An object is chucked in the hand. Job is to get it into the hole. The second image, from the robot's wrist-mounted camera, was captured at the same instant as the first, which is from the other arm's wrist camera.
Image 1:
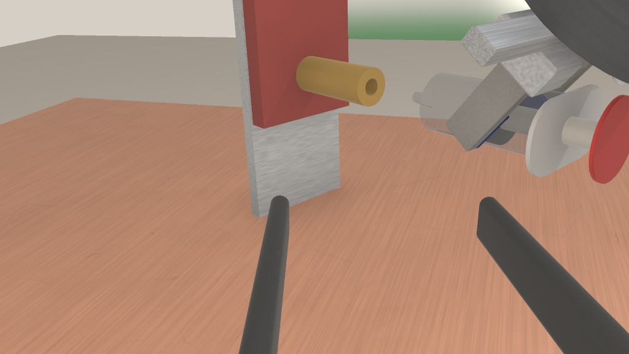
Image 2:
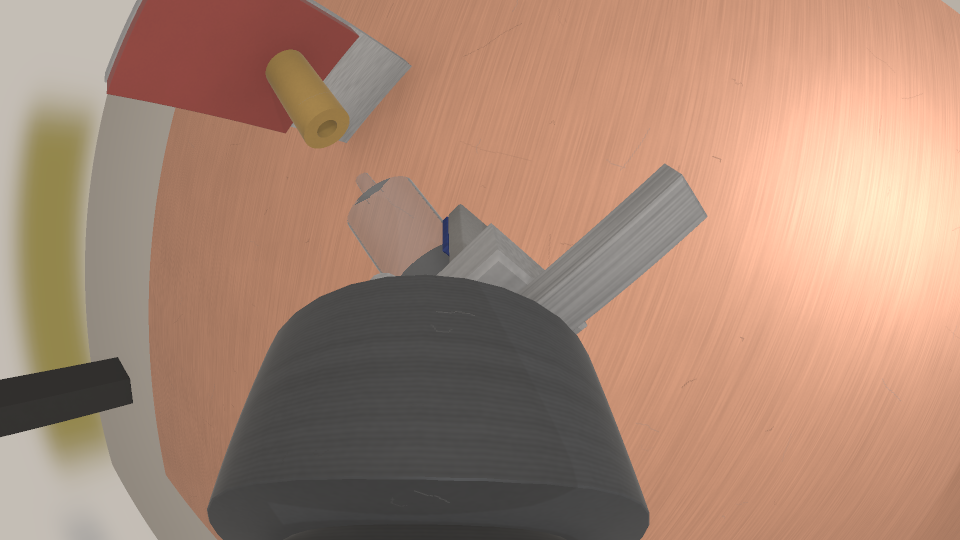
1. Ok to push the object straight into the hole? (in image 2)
Yes. It's lined up and straight, so slide it straight in.
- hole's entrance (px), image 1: (371, 87)
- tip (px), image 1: (415, 96)
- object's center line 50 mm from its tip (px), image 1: (526, 121)
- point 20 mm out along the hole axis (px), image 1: (405, 94)
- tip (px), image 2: (361, 178)
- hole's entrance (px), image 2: (327, 128)
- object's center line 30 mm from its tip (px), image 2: (414, 250)
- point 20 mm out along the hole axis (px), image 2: (353, 166)
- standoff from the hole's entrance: 0.026 m
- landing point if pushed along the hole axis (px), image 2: (327, 128)
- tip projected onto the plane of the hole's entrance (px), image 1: (371, 87)
